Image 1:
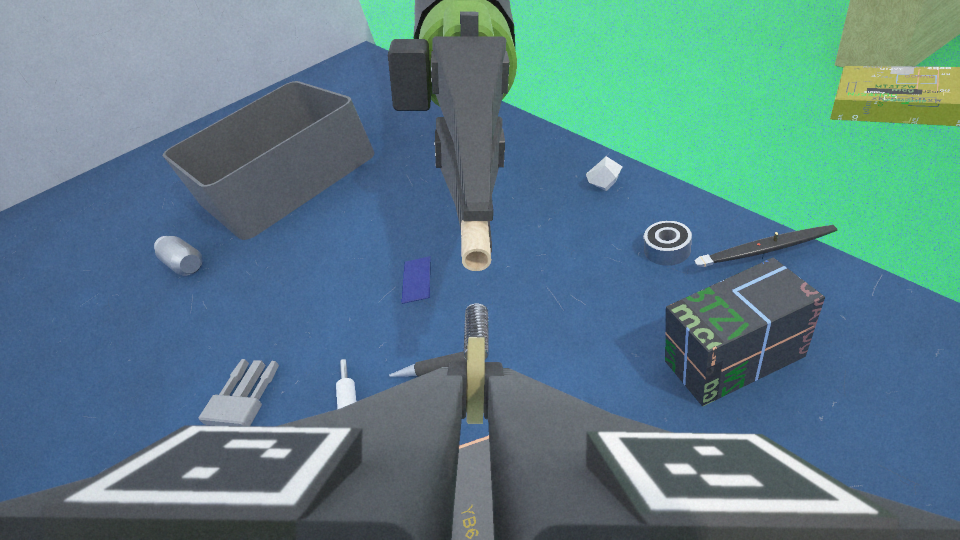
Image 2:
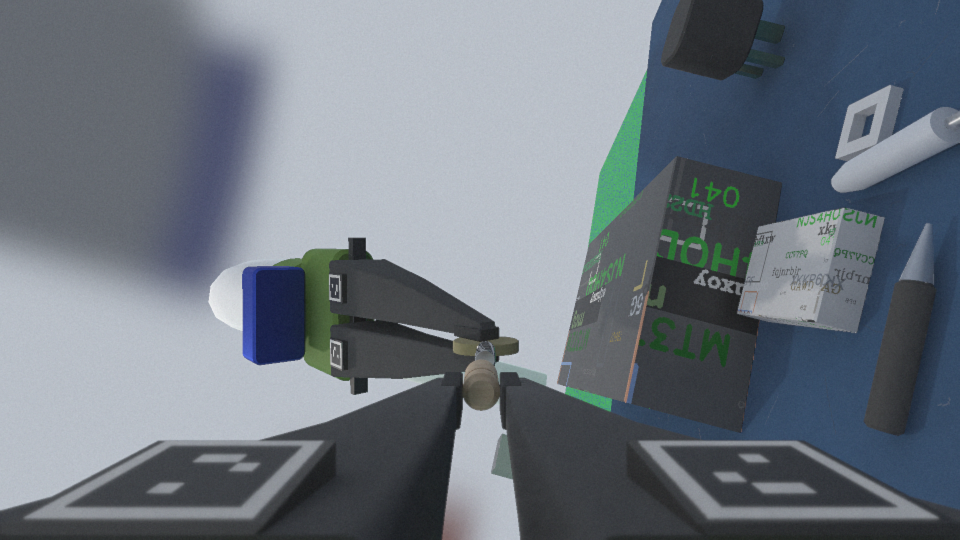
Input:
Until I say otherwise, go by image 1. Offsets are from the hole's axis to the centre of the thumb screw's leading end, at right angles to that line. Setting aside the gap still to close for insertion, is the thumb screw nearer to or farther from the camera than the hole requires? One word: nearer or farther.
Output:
farther
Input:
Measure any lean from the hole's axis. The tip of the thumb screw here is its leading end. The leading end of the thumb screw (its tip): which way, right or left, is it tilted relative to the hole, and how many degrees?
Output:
Right, 3°
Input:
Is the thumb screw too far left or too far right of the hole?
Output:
left
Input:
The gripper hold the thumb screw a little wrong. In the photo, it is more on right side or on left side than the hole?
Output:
Left side
